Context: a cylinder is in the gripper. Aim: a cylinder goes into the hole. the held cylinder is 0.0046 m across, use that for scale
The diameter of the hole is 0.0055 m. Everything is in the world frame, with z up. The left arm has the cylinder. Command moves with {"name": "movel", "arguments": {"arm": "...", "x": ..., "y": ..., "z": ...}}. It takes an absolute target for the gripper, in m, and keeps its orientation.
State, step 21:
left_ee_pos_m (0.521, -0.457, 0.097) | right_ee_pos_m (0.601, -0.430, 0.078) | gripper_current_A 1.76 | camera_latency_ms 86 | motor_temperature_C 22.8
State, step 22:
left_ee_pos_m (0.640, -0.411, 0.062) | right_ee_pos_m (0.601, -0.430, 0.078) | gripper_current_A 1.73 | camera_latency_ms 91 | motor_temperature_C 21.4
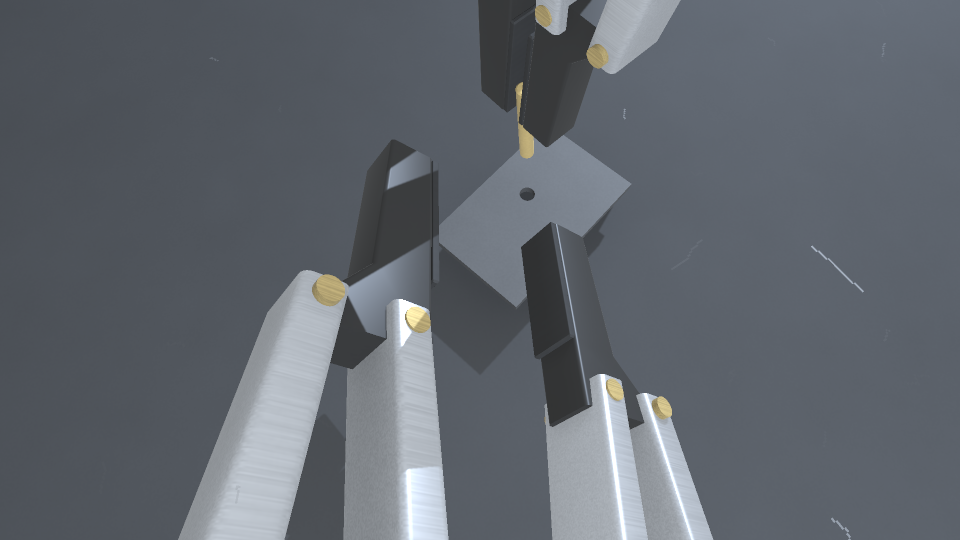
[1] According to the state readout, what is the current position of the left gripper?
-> (0.640, -0.411, 0.062)
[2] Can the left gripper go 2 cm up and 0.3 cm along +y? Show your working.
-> Now at (0.640, -0.411, 0.062)
Move by (0.000, 0.003, 0.020)
x: 0.640 + 0.000 = 0.640
y: -0.411 + 0.003 = -0.408
z: 0.062 + 0.020 = 0.082
Answer: {"name": "movel", "arguments": {"arm": "left", "x": 0.640, "y": -0.408, "z": 0.082}}
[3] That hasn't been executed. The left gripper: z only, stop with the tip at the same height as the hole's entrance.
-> {"name": "movel", "arguments": {"arm": "left", "x": 0.640, "y": -0.411, "z": 0.039}}
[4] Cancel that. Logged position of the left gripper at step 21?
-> (0.521, -0.457, 0.097)
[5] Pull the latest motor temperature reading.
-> 21.4 C
